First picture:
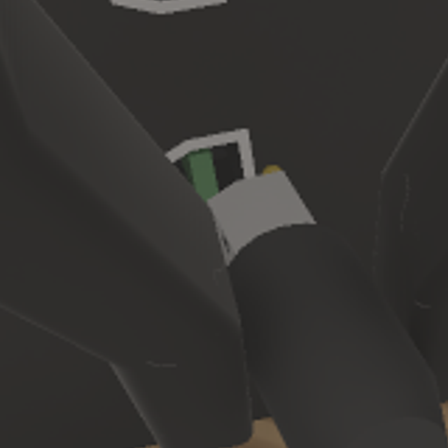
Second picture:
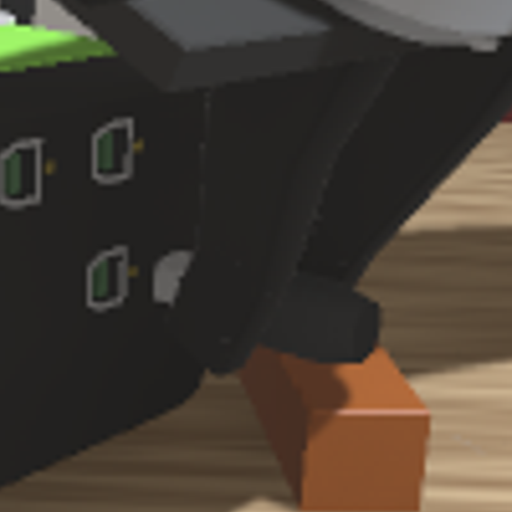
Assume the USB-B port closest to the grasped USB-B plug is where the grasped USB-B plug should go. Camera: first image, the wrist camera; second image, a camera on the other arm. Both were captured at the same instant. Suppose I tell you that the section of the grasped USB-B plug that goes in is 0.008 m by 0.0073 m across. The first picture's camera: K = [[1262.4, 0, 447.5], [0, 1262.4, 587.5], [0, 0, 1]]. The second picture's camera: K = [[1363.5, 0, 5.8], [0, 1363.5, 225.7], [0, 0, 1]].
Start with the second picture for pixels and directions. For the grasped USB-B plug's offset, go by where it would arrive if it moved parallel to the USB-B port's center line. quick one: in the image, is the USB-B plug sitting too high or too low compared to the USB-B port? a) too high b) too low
a

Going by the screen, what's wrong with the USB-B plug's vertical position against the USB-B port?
It's high

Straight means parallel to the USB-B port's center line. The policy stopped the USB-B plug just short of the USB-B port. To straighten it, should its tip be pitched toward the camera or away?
Its tip should be pitched away from the camera.

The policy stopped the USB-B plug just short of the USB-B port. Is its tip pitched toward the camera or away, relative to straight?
Its tip is pitched toward the camera.

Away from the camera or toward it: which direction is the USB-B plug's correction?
Toward the camera.

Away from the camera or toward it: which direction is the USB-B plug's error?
Away from the camera.

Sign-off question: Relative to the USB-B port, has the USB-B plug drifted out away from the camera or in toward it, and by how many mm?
Out away from the camera, 1 mm

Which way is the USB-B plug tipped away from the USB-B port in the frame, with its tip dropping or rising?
dropping

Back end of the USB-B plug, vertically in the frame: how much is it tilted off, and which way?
2.1°, up
